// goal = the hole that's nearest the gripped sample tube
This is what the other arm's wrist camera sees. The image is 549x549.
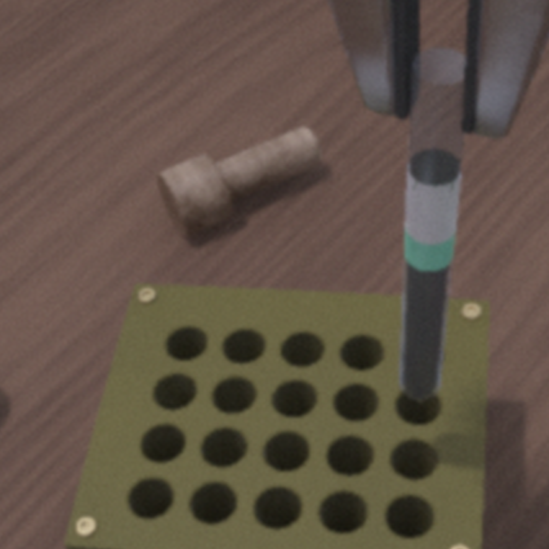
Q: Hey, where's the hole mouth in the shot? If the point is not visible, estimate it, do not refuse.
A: (414, 458)

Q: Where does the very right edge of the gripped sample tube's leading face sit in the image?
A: (438, 385)

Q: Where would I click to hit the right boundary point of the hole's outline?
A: (438, 459)

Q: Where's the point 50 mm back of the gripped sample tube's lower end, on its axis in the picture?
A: (428, 255)

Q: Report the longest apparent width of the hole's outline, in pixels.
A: 47 px

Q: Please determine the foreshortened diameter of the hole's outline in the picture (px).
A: 40 px

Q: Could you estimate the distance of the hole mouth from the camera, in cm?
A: 28.5 cm

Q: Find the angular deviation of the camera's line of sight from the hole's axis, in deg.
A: 31 deg

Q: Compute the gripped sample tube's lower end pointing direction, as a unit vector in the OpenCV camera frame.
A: [-0.03, 0.54, 0.84]

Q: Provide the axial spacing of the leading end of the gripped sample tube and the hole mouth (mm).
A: 29.4 mm

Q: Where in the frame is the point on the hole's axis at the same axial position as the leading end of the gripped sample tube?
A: (414, 397)

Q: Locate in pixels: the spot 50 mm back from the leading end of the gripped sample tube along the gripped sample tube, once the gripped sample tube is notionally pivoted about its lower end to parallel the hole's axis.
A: (421, 249)

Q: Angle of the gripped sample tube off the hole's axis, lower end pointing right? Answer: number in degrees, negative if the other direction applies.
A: -2

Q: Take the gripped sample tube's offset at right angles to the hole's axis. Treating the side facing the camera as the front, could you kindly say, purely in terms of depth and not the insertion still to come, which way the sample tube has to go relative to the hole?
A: Toward the front

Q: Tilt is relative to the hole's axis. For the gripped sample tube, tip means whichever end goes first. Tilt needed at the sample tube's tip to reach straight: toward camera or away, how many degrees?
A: Toward, 2°

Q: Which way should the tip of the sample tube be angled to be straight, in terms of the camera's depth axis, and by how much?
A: Toward the camera, 2°
